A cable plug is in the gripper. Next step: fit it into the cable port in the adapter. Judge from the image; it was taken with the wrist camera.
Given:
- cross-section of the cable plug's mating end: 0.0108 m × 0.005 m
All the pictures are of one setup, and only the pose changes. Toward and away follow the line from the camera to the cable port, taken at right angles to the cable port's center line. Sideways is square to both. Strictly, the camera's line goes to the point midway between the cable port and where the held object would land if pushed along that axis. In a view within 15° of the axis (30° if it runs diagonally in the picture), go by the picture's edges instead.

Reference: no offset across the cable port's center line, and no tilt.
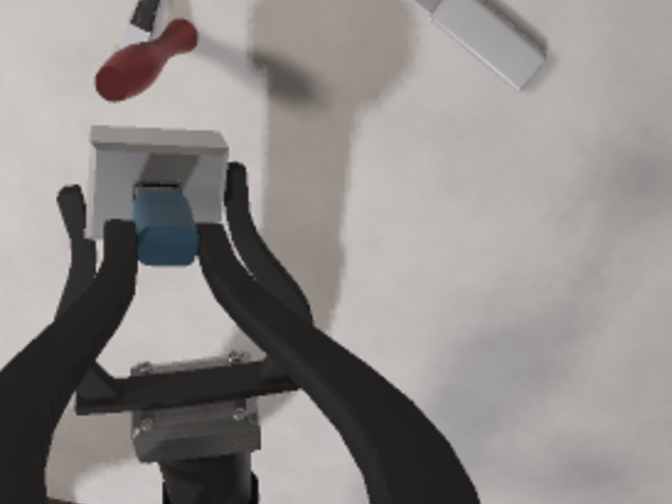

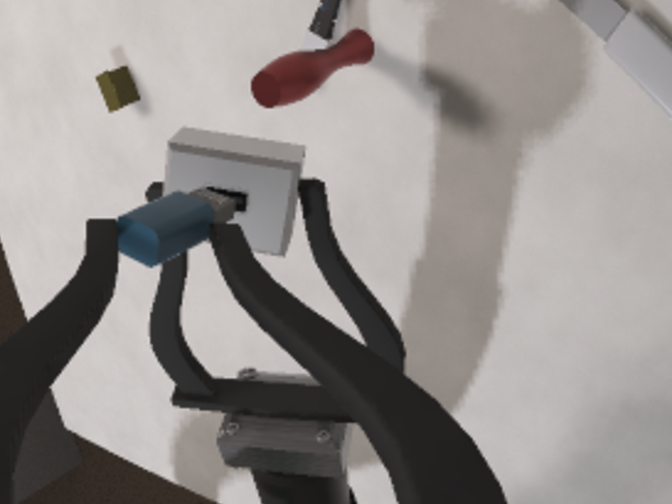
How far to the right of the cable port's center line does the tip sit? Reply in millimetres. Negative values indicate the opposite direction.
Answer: -1.4
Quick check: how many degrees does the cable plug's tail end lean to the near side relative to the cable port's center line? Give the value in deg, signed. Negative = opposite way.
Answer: -11
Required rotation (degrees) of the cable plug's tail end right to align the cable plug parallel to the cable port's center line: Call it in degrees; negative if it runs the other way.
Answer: 21
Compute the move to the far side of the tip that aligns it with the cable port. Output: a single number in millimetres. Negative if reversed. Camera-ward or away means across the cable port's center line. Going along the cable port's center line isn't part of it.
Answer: 2.5
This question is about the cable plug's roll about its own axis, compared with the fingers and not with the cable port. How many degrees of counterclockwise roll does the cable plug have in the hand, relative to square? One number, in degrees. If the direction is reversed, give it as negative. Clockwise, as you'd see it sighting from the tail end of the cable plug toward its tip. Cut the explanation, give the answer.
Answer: 2

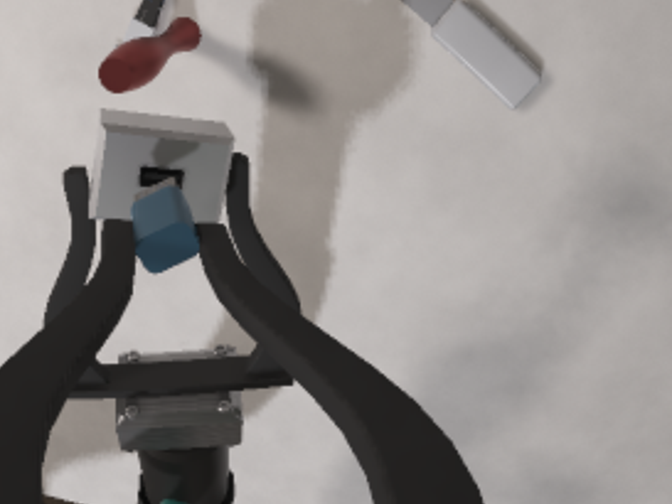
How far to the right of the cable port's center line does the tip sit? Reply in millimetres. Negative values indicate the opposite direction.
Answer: -1.9
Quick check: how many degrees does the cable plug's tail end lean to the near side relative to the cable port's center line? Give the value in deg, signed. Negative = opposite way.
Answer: -2
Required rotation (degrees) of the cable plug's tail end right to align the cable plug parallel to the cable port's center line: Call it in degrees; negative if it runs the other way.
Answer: 1
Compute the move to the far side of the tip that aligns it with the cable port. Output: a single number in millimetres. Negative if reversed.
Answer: -1.3
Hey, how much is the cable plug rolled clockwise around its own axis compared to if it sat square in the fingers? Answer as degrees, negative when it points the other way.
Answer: -31

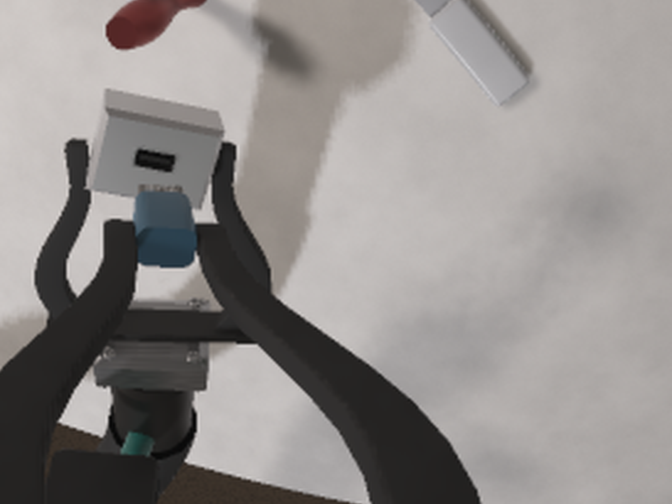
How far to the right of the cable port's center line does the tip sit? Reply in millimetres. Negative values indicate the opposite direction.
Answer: 0.3
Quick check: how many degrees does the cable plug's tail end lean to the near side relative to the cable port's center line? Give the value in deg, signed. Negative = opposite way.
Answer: 6
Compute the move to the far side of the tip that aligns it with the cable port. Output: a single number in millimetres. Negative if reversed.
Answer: 2.7
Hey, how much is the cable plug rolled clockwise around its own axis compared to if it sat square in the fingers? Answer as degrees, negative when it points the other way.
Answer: 0

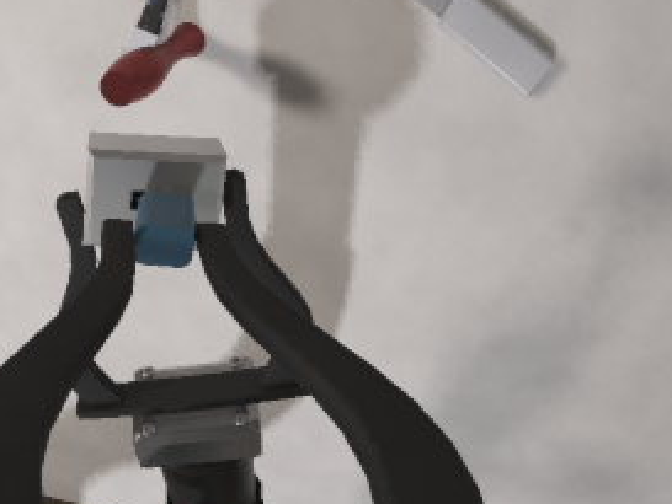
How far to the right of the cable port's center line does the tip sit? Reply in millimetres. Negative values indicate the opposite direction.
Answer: 3.5
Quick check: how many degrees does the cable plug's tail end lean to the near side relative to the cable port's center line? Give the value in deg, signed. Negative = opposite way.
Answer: 1
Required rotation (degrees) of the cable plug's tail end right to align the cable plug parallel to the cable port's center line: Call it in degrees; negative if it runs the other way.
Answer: 6
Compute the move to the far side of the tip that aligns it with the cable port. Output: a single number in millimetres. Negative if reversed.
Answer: 1.0
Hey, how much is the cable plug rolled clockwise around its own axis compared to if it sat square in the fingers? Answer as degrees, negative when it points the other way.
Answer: 0

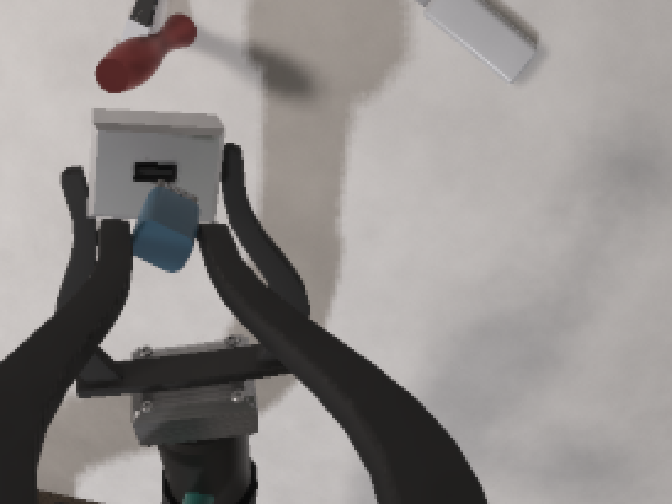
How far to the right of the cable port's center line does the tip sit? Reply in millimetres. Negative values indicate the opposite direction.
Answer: 3.2
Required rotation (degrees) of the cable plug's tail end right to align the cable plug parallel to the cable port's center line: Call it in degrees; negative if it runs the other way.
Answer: 11
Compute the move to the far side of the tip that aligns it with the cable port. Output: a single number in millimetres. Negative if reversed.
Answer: -3.5
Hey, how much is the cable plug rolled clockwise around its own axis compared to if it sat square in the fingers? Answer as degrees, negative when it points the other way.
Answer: 21
